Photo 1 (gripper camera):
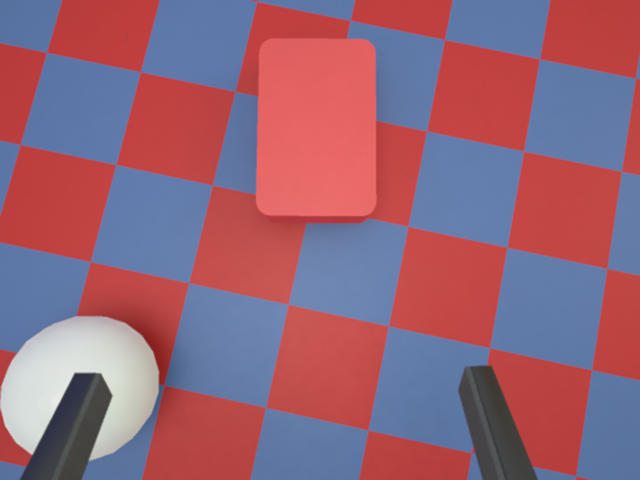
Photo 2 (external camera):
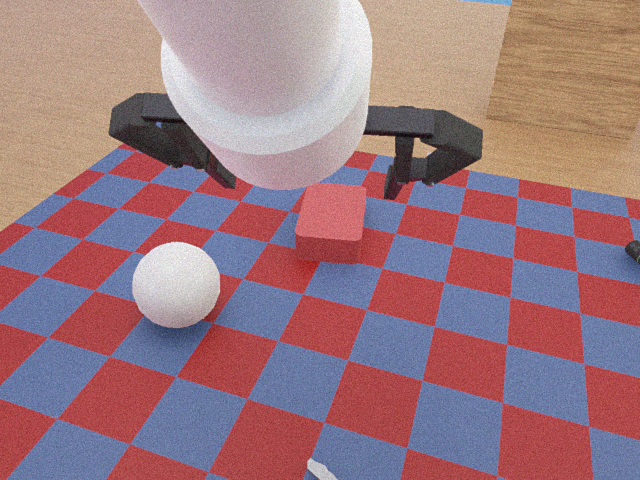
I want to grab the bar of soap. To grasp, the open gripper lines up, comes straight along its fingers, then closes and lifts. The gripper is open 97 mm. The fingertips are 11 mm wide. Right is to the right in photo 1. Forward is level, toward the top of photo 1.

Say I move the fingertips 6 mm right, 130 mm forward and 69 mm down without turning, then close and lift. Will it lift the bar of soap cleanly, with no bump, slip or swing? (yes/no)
no

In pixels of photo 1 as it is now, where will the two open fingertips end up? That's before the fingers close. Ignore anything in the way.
[204, 57] and [419, 53]

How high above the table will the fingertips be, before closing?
44 mm
